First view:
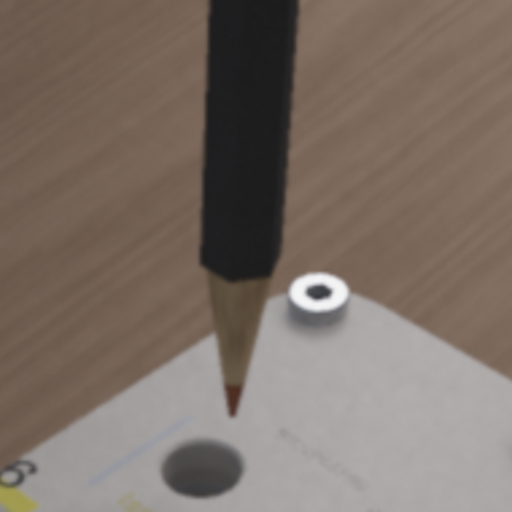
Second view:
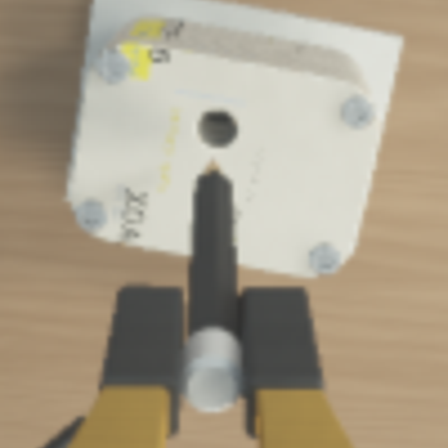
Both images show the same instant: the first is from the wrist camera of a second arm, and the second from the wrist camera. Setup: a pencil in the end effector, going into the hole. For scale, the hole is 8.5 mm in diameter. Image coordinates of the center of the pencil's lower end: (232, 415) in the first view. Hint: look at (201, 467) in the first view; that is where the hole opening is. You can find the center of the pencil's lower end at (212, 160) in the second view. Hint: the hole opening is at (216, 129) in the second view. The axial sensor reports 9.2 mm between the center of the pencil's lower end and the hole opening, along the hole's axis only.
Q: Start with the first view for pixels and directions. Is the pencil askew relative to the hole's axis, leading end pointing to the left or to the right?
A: Left
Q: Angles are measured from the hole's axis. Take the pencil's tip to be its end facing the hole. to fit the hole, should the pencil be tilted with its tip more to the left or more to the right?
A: right
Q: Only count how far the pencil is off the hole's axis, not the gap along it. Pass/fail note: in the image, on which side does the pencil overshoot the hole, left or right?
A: Right
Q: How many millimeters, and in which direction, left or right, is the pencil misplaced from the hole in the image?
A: 3 mm, right
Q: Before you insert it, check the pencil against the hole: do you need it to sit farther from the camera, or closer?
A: Farther
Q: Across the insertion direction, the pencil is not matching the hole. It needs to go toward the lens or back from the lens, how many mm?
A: Back from the lens, 3 mm.
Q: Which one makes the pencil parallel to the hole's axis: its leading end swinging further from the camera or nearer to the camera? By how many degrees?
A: Further, 2°
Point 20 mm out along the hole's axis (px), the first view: (200, 310)
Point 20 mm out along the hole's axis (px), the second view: (211, 156)
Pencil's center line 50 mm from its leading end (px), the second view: (212, 253)
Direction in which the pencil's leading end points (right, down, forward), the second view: [0.04, -0.43, 0.90]
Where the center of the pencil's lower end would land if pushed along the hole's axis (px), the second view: (215, 147)
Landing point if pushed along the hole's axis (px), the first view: (231, 484)
